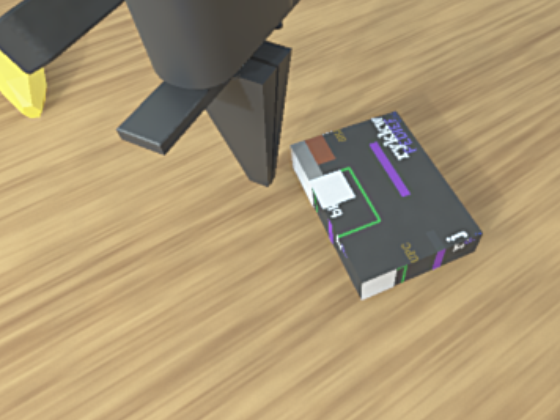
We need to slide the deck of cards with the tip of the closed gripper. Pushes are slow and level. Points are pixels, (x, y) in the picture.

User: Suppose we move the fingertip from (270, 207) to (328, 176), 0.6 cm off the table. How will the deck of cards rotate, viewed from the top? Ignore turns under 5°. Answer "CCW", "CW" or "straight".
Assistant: CW

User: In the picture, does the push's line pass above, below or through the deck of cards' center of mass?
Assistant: Above it

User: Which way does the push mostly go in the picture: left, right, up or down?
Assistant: right
